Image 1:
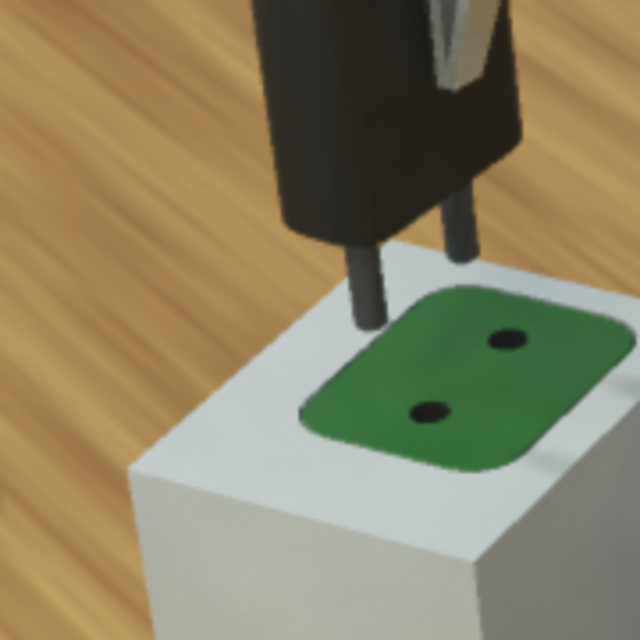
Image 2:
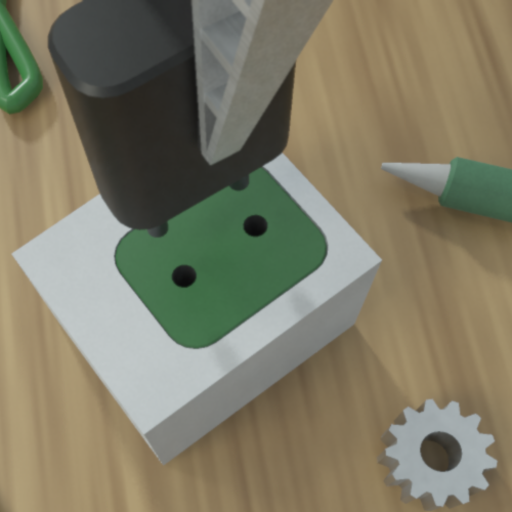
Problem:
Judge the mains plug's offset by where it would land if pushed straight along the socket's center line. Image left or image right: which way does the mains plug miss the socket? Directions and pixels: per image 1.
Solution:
Image left
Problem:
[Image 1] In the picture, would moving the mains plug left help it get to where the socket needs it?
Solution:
No
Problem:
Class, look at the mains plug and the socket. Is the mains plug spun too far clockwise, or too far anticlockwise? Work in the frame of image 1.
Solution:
clockwise
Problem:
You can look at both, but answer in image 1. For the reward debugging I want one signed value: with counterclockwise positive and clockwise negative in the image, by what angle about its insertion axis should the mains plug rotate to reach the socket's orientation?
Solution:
5.1°
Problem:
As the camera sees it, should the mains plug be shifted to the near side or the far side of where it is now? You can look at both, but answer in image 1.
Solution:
the near side
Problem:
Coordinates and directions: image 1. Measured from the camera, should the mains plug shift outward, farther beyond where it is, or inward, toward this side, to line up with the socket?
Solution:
Inward
